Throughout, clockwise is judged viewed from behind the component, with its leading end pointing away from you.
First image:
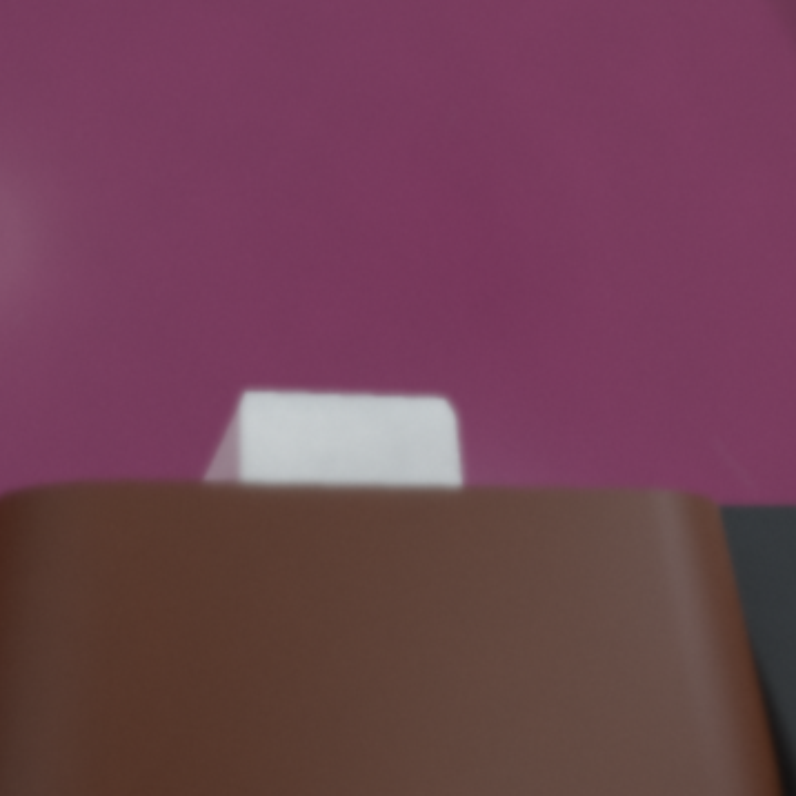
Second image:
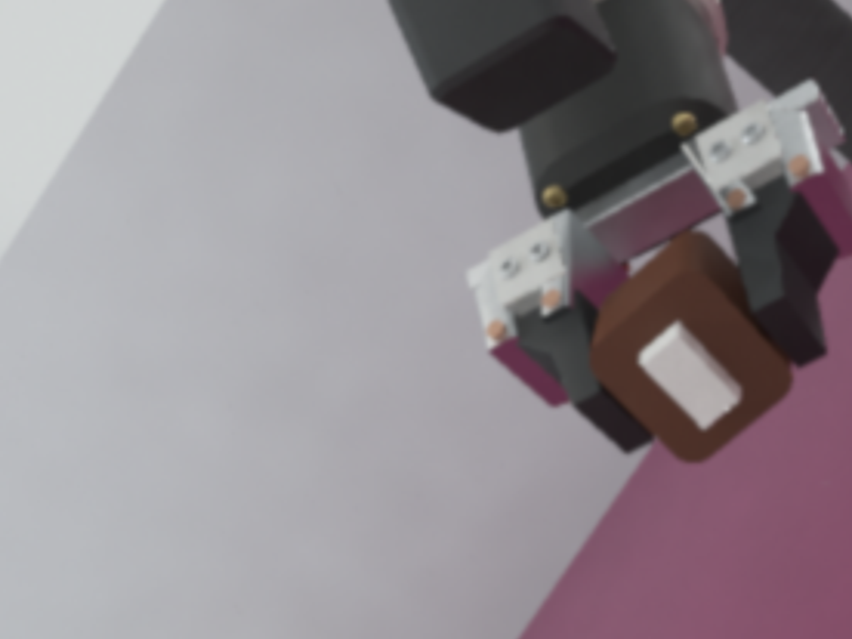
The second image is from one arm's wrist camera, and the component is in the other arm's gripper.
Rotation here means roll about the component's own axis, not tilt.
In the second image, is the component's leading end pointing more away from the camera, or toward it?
Toward

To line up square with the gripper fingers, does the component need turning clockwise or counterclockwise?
Counterclockwise
